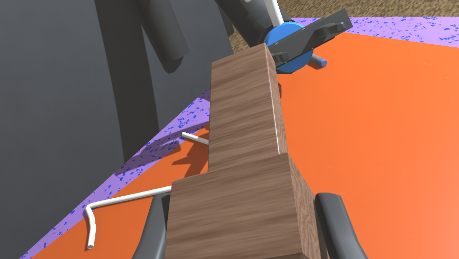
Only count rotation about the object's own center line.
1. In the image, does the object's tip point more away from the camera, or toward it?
away
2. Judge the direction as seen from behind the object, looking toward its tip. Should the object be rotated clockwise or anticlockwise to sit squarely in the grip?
clockwise
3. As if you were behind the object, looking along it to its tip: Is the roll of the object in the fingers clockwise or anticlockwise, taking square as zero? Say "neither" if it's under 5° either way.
anticlockwise
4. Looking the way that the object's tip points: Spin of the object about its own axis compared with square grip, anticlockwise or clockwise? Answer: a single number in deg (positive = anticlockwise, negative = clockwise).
25
